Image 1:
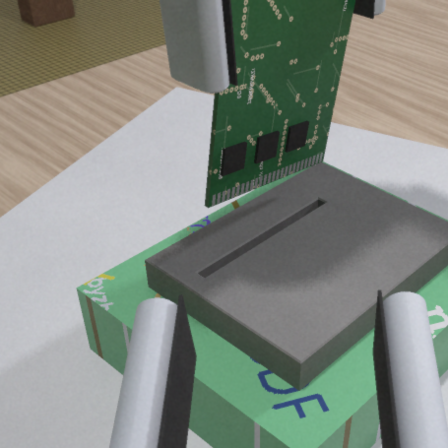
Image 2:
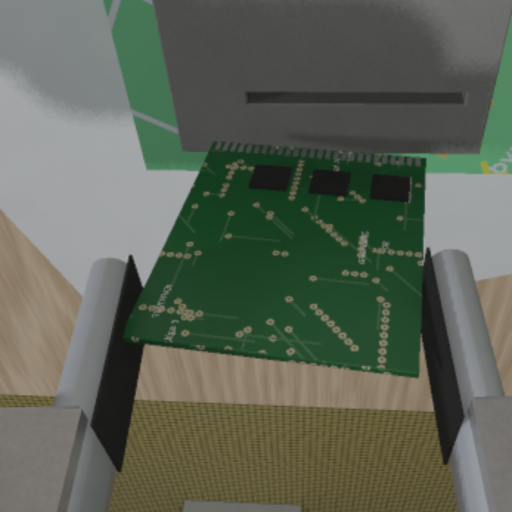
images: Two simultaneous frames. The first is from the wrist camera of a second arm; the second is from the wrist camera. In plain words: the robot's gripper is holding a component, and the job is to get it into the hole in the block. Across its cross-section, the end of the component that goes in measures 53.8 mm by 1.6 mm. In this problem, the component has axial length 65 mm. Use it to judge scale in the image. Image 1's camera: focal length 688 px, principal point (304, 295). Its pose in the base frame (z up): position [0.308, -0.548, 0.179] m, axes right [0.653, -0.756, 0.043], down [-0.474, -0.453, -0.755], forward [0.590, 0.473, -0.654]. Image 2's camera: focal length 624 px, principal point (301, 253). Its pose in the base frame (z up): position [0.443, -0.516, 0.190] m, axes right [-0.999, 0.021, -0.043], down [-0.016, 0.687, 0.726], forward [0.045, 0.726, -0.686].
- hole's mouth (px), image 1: (265, 234)
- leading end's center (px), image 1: (268, 182)
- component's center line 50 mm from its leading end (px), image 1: (292, 22)
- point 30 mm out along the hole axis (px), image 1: (266, 149)
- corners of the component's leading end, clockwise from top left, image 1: (206, 205), (318, 160), (321, 162), (209, 207)
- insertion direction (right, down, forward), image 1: [-0.04, 0.75, 0.65]
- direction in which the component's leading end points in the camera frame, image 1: [-0.16, 0.78, 0.61]
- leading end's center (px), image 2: (317, 151)
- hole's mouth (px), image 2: (355, 99)
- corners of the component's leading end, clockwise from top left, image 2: (216, 140), (423, 157), (422, 162), (217, 146)
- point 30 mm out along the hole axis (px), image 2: (358, 174)
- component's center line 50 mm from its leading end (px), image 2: (281, 296)
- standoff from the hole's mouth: 12 mm
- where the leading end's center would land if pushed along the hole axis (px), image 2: (318, 124)
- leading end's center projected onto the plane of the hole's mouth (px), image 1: (268, 212)

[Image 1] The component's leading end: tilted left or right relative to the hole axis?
left

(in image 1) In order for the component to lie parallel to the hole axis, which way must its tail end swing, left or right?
left

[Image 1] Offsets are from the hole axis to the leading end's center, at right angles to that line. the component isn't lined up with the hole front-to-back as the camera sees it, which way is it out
back, away from the camera

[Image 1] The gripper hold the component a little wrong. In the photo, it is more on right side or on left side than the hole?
Right side

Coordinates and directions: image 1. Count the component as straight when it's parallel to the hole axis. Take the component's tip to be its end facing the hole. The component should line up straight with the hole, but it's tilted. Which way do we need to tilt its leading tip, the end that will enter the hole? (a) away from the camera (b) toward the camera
a

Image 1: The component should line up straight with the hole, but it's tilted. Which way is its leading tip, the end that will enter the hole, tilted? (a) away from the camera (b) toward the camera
b
